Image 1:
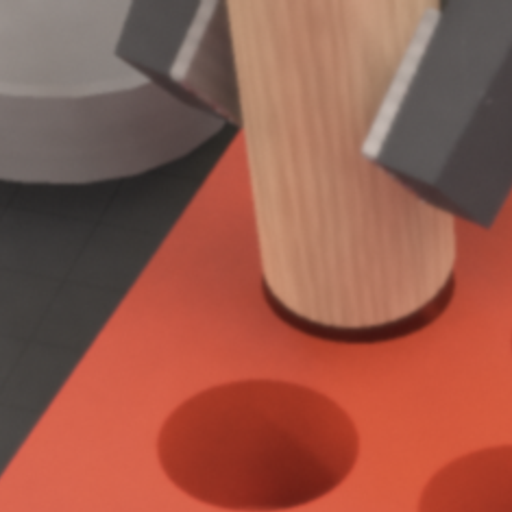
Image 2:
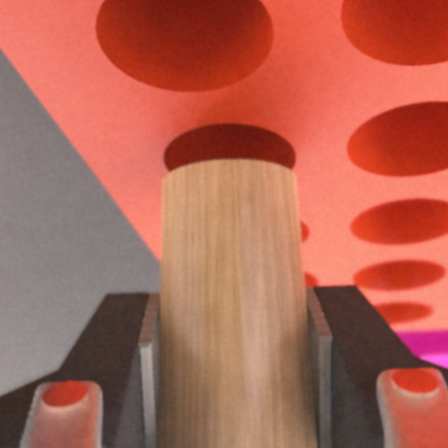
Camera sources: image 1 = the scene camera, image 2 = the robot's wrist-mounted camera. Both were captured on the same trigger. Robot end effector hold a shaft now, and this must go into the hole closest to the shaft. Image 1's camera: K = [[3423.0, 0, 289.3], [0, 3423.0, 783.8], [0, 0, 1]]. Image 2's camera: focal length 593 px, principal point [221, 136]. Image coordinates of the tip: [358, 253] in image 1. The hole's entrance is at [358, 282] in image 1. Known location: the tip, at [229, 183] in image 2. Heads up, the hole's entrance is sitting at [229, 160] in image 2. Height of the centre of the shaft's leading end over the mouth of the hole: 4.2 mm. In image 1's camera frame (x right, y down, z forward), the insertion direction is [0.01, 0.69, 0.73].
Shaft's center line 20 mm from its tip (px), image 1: [345, 127]
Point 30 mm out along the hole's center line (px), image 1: [359, 60]
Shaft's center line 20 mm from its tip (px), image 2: [233, 310]
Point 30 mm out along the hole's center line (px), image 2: [229, 347]
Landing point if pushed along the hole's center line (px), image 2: [229, 161]
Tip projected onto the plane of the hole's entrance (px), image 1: [358, 282]

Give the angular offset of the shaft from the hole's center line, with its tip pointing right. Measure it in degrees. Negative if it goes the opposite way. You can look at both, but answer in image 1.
4.2

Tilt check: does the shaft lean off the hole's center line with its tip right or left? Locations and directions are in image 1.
Right

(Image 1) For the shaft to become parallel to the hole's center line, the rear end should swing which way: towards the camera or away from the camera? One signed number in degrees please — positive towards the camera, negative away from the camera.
-10.0

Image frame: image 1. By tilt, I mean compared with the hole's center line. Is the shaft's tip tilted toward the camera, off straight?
No.

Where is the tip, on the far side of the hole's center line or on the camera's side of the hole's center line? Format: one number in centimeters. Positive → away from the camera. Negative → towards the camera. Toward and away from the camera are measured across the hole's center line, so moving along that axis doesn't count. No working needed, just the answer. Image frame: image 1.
0.00
